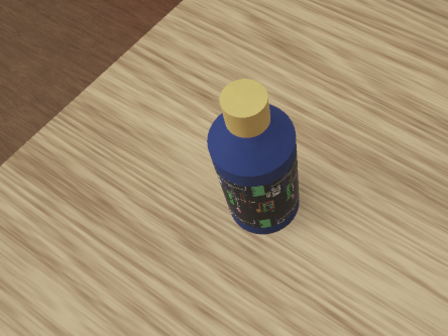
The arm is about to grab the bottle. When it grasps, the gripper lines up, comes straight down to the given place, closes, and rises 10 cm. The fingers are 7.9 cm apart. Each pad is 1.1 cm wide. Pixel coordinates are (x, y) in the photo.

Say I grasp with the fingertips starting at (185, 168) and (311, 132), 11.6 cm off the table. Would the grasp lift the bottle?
No
